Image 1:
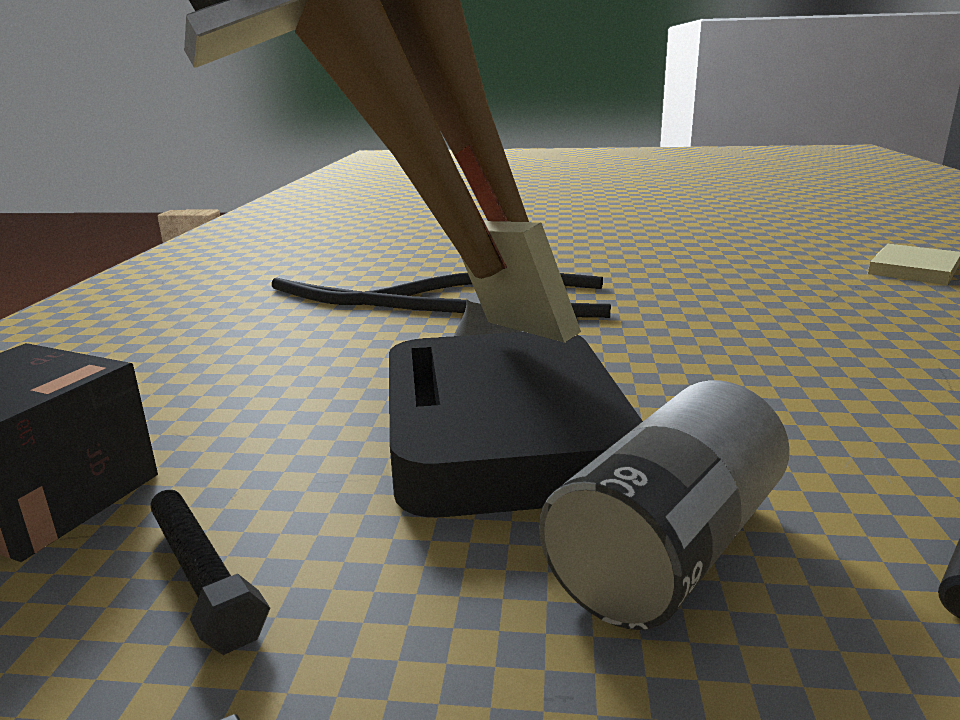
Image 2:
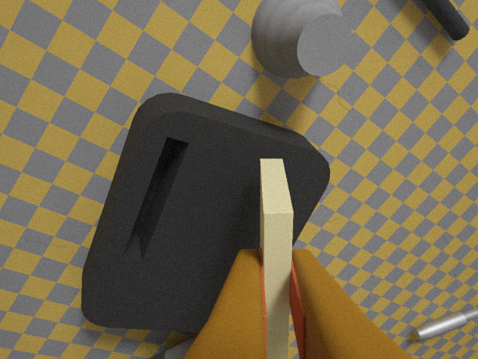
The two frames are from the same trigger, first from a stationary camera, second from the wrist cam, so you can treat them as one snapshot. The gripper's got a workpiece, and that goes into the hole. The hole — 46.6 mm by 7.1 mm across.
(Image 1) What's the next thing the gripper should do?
Tilt the workpiece's back end 20° to the right, pivoting on its leading end. Turn it 24° clockwise, as seen from its back end. Shift the workpiece 35.2 mm to the left and 11.1 mm toward the viewer. Then guide it straight in.
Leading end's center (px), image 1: (531, 327)
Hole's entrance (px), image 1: (424, 374)
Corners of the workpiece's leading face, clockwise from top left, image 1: (488, 322), (503, 313), (581, 332), (564, 343)
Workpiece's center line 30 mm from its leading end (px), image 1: (498, 244)
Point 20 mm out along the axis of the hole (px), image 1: (421, 315)
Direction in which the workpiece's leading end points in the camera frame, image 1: [0.37, 0.85, 0.38]
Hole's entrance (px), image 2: (153, 203)
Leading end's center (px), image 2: (270, 225)
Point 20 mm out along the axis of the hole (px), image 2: (162, 243)
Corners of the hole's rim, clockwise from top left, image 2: (167, 136), (189, 142), (142, 261), (121, 258)
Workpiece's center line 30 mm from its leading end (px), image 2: (275, 279)
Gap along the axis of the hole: 11.0 mm
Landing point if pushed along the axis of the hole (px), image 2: (259, 206)
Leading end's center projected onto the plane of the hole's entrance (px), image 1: (531, 357)

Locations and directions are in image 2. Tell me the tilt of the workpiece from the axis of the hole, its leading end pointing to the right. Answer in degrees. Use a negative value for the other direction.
15
